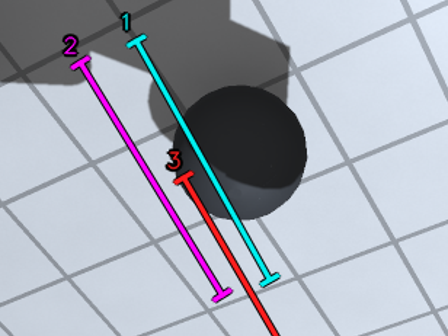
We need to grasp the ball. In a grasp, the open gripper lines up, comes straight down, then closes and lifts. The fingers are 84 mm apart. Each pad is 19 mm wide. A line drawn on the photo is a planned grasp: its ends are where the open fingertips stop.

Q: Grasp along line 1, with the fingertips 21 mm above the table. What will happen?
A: It's held firmly, and lifts cleanly.
